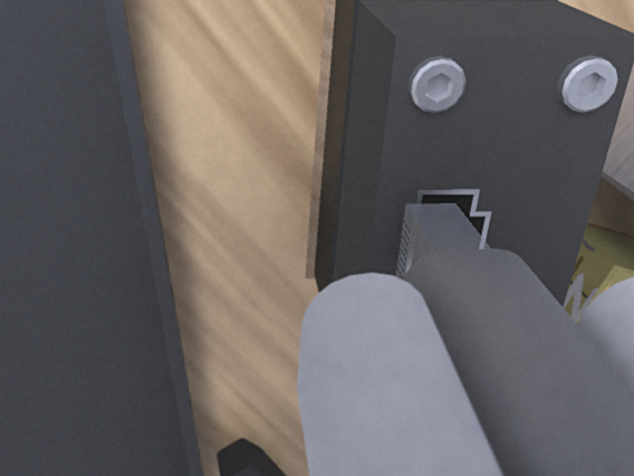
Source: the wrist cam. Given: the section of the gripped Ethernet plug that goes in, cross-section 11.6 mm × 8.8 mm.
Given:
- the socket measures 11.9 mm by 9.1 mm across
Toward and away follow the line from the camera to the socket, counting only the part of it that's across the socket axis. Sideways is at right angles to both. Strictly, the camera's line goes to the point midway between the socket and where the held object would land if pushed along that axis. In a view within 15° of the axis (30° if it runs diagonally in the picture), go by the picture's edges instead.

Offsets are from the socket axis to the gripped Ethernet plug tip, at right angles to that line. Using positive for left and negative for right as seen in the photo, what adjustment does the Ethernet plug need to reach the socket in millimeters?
-2.5 mm
